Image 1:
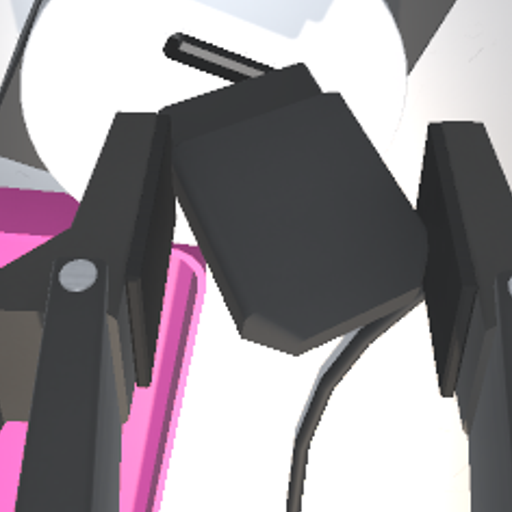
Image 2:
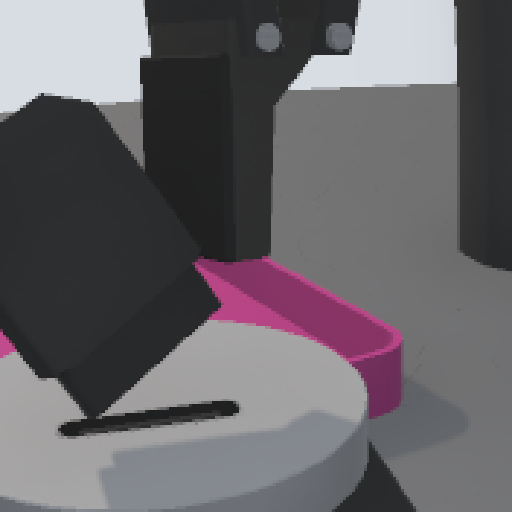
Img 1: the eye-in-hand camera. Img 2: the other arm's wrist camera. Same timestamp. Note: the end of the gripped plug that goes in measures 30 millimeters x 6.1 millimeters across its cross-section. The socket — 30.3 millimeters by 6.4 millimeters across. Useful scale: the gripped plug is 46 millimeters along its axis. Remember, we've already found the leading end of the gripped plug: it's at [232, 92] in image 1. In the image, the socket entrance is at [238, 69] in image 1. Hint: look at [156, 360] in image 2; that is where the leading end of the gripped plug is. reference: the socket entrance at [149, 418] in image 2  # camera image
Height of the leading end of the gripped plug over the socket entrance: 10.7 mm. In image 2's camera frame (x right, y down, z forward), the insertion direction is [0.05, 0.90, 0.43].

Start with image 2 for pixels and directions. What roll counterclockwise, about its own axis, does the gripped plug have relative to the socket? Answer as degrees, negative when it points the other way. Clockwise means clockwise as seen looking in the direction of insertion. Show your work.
Across its tip, its midline runs from [90, 419] to [219, 304]
Matched to the socket, that would run from [82, 414] to [231, 305]
So it's rolled about 25° counterclockwise
So: 25
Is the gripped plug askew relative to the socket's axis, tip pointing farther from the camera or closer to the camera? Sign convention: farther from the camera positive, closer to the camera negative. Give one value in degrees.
-8
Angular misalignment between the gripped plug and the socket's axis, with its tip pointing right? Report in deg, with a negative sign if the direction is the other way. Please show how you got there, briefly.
Tip at [156, 360]
30 mm back along its center line: [45, 212]
If it were straight, that would be at [141, 181]
The difference has a component of 99.7 px left
At about 6.42 px/mm, that's 99.7 / 6.42 = 15.5 mm
Its rear end leans asin(15.5 / 30) = 31° that way, so its tip points right
So: 31
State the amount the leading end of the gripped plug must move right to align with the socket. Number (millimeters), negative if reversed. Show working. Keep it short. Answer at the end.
Tip at [156, 360], socket at [149, 418]
Gap along the axis ≈ 10.7 mm
Pushed straight in, it lands at [161, 419]
Its miss has a component of 12.4 px right
Scale that way ≈ 6.01 px/mm
Offset = 12.4 / 6.01 = 2.1 mm
So: -2.1
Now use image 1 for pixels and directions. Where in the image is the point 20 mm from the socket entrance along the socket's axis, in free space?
[243, 129]
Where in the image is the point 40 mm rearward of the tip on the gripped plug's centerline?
[340, 289]
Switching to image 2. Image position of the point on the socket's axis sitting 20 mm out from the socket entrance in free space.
[138, 306]
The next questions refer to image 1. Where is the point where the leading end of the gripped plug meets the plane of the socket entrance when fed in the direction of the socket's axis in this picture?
[230, 62]
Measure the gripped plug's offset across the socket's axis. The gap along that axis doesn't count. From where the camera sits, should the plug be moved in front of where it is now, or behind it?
behind
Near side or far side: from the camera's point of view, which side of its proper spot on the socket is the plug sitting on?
Near side
